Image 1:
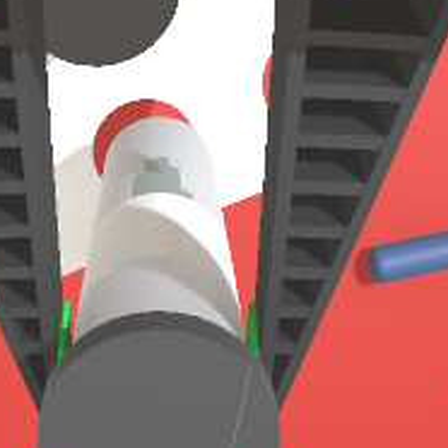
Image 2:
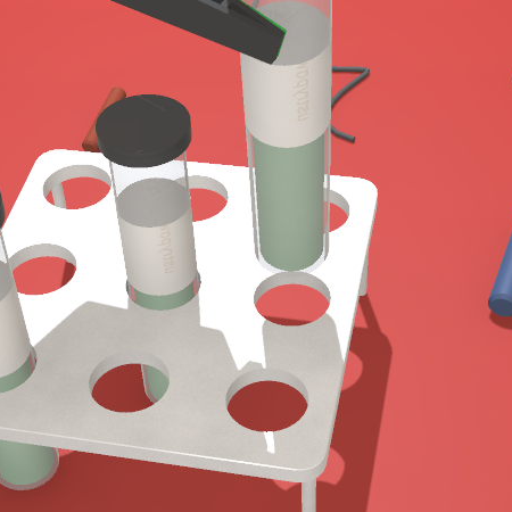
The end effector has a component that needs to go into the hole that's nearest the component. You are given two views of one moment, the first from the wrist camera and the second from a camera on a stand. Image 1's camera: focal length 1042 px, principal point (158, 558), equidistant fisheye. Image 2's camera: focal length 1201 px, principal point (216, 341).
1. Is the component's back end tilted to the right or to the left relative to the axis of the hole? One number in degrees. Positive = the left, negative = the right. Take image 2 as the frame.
0

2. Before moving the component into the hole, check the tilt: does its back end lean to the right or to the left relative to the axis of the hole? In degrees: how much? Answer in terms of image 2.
0°

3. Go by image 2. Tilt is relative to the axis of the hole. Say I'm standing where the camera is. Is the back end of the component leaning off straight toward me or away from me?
Toward

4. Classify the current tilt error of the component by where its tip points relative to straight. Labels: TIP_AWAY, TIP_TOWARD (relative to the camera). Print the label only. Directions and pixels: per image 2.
TIP_AWAY
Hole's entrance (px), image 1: (145, 150)
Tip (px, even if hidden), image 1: (158, 167)
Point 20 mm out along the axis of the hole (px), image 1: (155, 162)
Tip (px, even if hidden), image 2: (291, 248)
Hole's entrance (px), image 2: (292, 297)
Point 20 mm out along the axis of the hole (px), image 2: (291, 260)
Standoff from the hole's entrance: 26 mm
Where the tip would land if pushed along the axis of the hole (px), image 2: (292, 298)
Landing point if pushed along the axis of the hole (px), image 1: (145, 150)
